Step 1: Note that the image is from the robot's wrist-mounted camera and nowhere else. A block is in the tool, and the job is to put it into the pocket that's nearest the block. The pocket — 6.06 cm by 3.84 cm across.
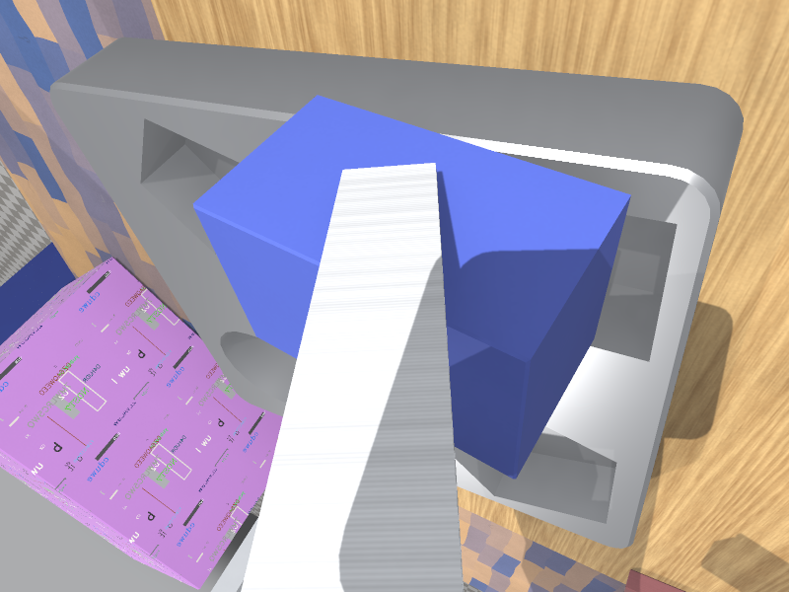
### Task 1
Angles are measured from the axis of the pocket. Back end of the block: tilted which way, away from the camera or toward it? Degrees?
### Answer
Away from the camera, 4.2°

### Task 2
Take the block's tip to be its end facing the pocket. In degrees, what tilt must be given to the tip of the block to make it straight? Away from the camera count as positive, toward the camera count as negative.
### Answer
+4.2°

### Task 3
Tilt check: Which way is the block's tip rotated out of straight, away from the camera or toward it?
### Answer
The tip is rotated 4.2° toward the camera.

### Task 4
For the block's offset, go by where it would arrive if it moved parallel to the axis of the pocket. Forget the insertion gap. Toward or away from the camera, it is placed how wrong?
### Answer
Too much toward the camera

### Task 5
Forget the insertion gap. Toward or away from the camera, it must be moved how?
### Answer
Away from the camera

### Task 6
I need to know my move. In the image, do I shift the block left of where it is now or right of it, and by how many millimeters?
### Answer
Right of it, 13.3 mm

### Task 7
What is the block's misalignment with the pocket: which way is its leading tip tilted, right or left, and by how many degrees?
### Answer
Right, 5.6 degrees

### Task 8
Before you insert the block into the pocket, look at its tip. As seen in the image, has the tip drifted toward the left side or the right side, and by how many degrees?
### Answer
The right side, 5.6 degrees

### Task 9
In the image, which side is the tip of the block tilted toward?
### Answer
Right

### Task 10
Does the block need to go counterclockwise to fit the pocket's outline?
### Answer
Yes

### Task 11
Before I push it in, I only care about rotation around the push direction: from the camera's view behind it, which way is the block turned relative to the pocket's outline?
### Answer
Clockwise

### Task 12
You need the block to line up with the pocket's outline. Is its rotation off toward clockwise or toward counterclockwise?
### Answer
It's off toward clockwise.
